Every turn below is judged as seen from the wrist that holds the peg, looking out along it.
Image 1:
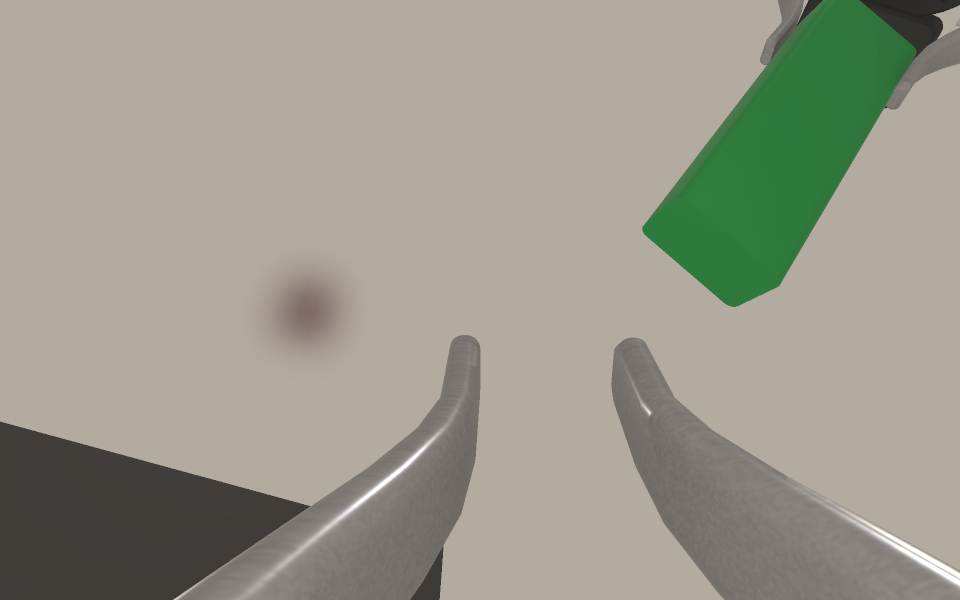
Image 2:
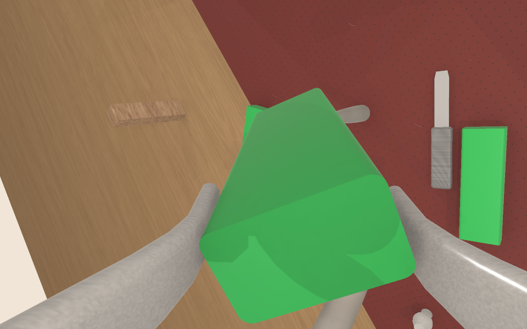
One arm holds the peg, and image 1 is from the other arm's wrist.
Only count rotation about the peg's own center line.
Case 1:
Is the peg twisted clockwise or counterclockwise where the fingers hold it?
Counterclockwise
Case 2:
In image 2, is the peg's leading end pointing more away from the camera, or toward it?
Away
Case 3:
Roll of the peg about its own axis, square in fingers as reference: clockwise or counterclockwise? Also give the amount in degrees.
Counterclockwise, 24°
